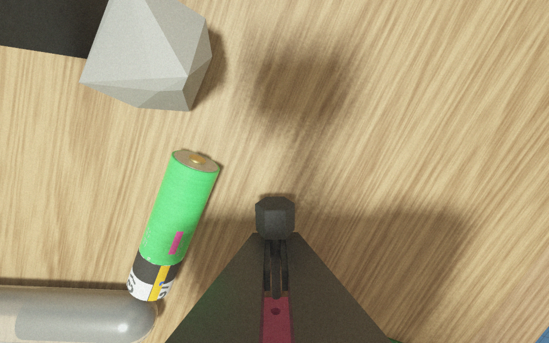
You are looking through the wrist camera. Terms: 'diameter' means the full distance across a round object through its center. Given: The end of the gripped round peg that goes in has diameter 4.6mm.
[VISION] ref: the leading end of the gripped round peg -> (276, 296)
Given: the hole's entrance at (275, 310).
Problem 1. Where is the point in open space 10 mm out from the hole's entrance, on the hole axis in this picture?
(275, 294)
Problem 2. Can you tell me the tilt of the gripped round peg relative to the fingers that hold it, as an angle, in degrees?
90
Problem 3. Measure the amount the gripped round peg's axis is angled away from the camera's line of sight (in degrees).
47
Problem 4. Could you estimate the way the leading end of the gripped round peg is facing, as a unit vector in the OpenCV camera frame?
[0.01, 0.95, 0.30]
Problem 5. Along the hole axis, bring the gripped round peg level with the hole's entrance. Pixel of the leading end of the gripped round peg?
(276, 307)
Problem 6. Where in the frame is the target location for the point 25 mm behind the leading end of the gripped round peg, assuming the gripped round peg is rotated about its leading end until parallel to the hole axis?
(275, 253)
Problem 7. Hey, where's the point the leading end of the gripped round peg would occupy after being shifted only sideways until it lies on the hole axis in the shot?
(275, 299)
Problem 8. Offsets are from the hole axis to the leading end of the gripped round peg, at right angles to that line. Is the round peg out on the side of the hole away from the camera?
Yes
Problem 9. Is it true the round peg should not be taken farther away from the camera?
Yes
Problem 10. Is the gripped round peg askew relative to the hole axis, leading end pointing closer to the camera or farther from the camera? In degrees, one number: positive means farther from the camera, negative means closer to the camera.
0
